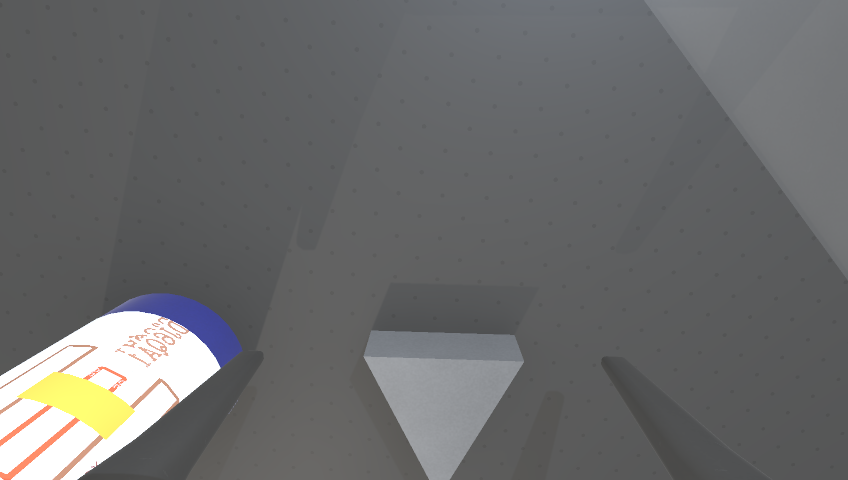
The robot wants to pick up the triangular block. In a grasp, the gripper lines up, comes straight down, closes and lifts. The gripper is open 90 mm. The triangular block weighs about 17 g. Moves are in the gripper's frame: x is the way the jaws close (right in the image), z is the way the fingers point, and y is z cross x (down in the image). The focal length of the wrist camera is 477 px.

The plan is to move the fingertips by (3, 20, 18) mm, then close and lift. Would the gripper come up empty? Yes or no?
No

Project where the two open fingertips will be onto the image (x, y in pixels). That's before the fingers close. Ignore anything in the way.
(299, 386) and (585, 391)

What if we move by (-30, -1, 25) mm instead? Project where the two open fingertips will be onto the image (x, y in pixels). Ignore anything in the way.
(195, 313) and (478, 317)

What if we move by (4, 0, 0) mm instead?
(279, 356) and (617, 362)

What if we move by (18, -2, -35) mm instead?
(290, 435) and (758, 443)

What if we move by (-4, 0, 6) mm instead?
(257, 345) and (579, 350)

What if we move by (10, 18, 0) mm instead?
(304, 414) and (632, 420)

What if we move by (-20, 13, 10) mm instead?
(210, 376) and (514, 381)
